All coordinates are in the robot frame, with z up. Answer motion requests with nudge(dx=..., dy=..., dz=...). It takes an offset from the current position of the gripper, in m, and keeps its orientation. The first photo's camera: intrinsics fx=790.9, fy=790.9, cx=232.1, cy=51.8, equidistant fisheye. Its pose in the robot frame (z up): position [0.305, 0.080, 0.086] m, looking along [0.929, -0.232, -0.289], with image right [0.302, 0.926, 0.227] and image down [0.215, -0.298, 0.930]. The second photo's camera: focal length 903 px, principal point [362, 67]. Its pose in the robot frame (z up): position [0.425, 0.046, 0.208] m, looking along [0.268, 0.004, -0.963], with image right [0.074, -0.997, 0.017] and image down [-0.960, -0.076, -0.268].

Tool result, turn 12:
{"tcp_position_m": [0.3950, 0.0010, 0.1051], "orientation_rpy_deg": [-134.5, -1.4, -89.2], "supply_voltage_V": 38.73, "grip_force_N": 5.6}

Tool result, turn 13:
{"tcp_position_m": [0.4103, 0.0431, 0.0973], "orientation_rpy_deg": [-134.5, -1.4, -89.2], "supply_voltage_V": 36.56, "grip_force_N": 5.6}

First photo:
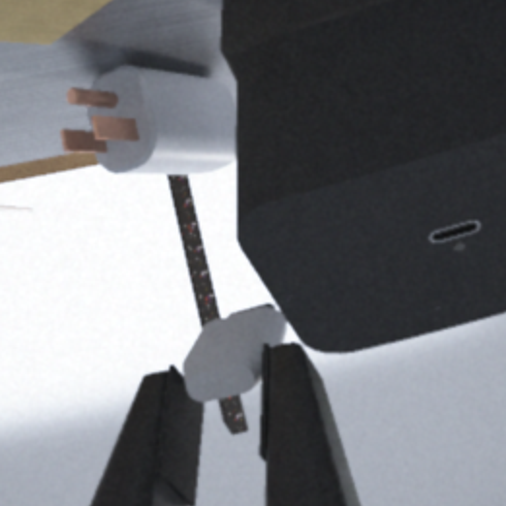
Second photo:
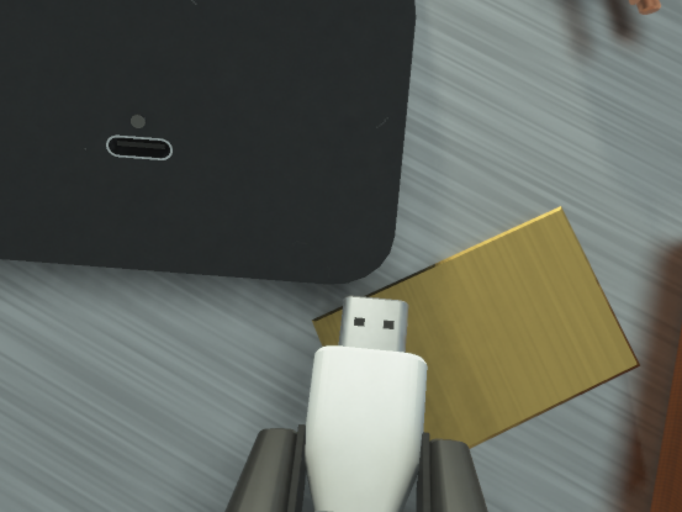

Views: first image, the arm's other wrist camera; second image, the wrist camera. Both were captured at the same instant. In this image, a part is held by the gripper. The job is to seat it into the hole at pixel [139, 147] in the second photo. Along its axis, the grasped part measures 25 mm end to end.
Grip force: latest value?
5.6 N

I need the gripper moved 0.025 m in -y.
nudge(dx=0.0000, dy=-0.0250, dz=0.0000)
